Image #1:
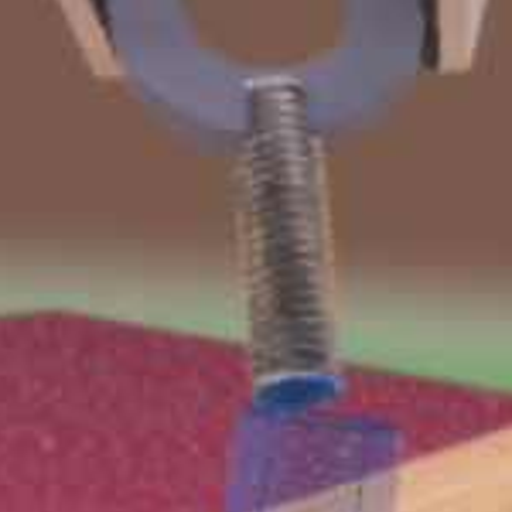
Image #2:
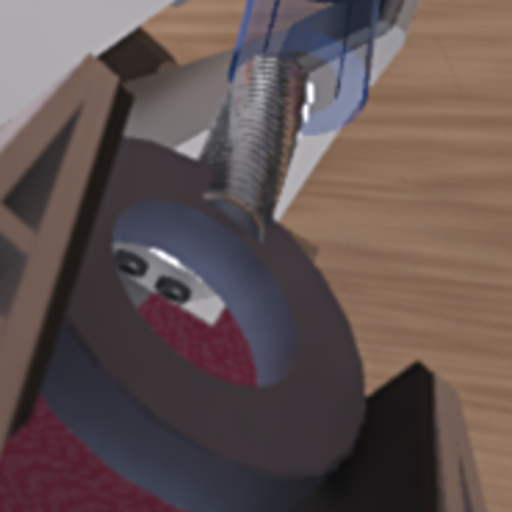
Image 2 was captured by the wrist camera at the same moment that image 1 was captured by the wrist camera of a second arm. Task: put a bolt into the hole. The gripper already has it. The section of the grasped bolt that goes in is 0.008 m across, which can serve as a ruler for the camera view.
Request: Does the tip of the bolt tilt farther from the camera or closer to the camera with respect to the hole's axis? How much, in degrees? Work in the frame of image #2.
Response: Farther, 17°

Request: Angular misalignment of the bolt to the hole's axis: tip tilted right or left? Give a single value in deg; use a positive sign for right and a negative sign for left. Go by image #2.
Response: 4

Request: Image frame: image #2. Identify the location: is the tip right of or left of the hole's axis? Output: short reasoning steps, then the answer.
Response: Tip at [272, 88], hole at [298, 83]
Gap along the axis ≈ 2.0 mm
Pushed straight in, it lands at [275, 75]
Its miss has a component of 24.0 px left
Scale that way ≈ 10.1 px/mm
Offset = 24.0 / 10.1 = 2.4 mm
Final answer: Left

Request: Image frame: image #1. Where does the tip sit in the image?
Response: [297, 392]

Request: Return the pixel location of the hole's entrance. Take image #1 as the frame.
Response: [321, 419]

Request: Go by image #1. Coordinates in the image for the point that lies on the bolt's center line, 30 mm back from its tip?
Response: [273, 87]

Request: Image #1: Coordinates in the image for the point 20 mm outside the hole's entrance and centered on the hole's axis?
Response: [350, 191]

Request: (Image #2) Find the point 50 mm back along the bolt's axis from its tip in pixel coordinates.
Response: [148, 412]

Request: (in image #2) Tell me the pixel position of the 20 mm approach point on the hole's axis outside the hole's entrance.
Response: [268, 237]

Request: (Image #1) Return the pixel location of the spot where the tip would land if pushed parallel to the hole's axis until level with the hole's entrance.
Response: [293, 415]
